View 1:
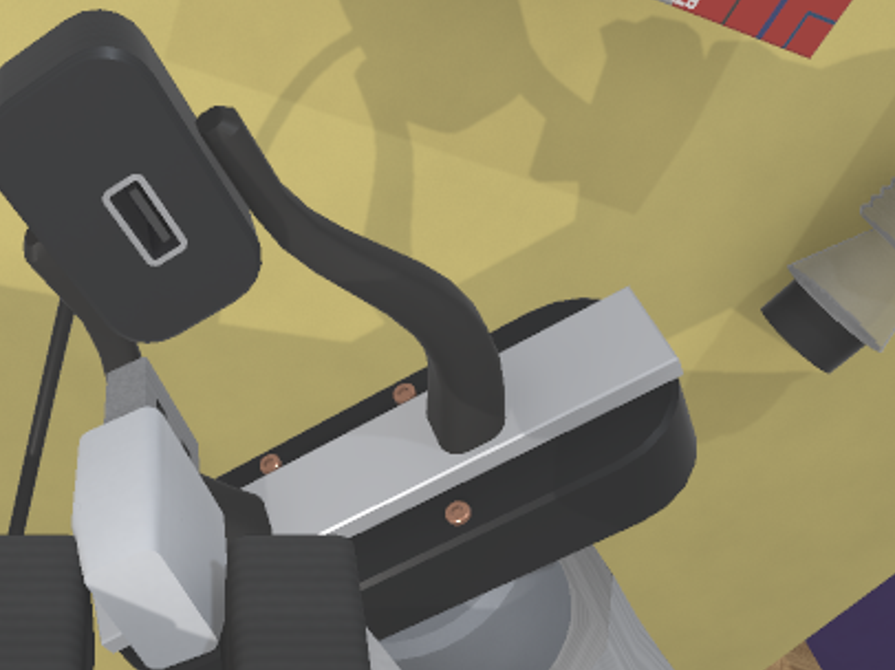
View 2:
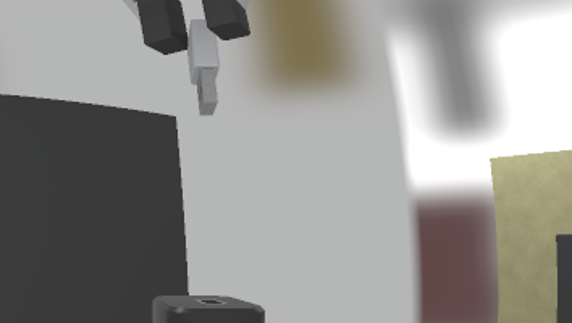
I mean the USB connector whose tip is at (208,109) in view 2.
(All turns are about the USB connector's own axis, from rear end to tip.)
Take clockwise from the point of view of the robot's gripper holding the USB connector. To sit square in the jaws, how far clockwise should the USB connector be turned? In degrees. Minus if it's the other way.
27

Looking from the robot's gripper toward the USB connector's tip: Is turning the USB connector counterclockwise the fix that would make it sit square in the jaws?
No

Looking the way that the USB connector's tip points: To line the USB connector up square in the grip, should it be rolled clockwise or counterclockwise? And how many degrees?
Clockwise, 27 deg

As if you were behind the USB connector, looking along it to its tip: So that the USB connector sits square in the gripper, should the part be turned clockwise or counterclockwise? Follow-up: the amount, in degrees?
Clockwise, 27 deg
